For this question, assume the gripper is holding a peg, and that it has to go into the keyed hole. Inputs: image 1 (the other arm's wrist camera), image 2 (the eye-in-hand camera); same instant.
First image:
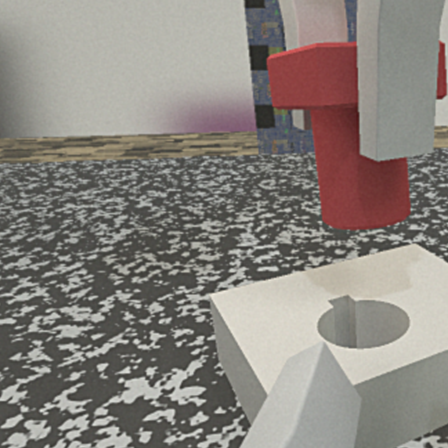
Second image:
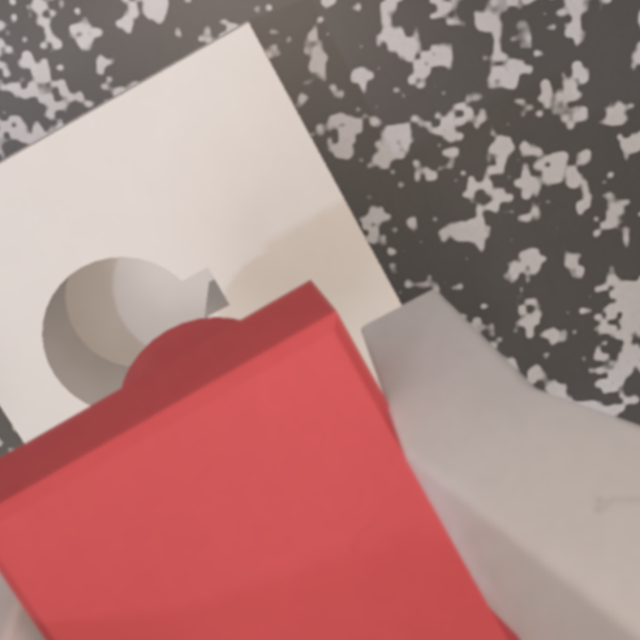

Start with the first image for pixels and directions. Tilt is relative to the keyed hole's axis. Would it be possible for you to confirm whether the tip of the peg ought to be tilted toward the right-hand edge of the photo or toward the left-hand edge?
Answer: It ought to be tilted toward the left-hand edge.

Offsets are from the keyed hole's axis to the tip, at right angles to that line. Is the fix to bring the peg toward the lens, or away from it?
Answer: Toward the lens, 13.7 mm.

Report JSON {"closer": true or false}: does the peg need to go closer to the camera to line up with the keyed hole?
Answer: {"closer": true}

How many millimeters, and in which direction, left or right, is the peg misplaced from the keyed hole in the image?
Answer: 1.8 mm, right

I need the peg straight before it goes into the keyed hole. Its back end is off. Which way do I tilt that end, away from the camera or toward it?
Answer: Toward the camera.
